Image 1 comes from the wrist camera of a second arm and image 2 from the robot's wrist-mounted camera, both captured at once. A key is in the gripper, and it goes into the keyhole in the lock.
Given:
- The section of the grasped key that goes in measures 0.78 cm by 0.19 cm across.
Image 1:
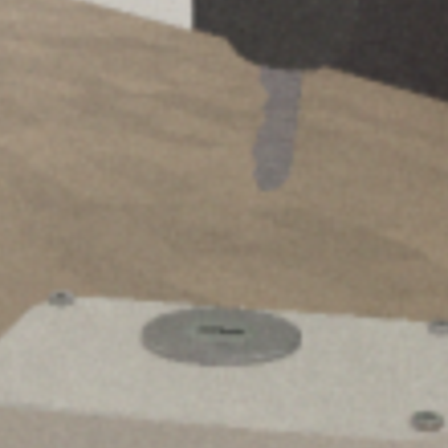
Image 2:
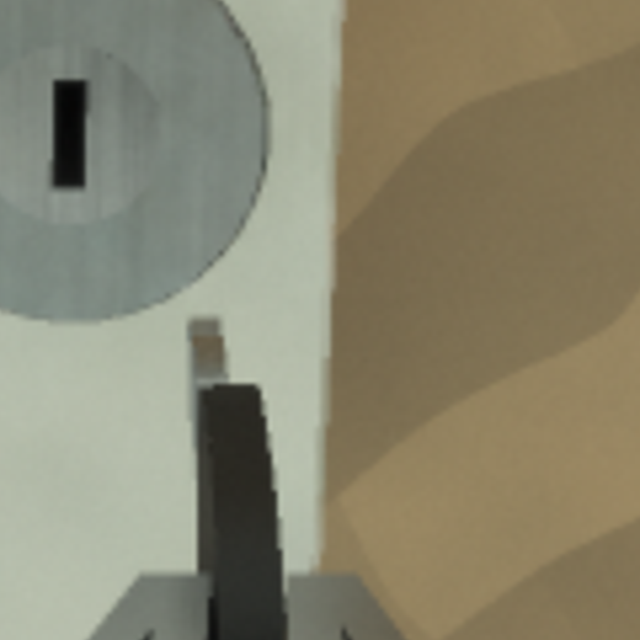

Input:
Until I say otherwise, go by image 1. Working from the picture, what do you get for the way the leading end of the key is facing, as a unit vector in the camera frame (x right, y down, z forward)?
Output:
[-0.13, 0.96, 0.25]
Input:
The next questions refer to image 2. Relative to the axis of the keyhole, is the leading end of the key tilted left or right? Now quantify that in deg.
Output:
4° left
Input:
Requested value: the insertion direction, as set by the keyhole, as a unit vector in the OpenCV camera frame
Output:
[-0.01, -0.20, 0.98]
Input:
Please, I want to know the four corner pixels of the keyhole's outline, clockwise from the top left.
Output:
(53,79), (87,80), (85,189), (51,189)
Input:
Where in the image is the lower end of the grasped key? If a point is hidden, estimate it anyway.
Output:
(202,340)
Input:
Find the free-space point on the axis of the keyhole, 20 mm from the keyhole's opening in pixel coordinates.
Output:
(47,221)
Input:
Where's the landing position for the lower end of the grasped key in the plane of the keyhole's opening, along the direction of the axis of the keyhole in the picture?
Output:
(207,218)
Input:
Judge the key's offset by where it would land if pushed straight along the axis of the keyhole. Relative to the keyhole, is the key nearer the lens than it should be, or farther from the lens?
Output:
Farther
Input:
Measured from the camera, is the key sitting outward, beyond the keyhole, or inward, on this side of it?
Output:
Outward
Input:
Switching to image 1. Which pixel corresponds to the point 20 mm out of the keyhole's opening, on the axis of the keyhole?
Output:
(223,224)
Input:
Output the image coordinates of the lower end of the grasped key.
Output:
(267,190)
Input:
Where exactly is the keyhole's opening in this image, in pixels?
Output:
(220,331)
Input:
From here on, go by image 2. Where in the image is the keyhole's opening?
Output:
(69,135)
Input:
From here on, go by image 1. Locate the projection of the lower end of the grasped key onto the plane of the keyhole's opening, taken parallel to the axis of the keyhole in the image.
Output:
(263,316)
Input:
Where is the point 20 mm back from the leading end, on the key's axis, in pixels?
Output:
(280,83)
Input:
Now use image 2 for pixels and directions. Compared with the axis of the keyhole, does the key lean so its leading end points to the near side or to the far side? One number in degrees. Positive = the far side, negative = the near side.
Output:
-4
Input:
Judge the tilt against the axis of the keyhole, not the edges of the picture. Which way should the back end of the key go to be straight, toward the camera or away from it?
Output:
Toward the camera, by 4°.
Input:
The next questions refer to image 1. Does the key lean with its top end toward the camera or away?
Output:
away
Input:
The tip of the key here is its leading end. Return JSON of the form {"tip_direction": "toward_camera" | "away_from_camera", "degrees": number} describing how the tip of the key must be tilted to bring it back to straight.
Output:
{"tip_direction": "away_from_camera", "degrees": 3}
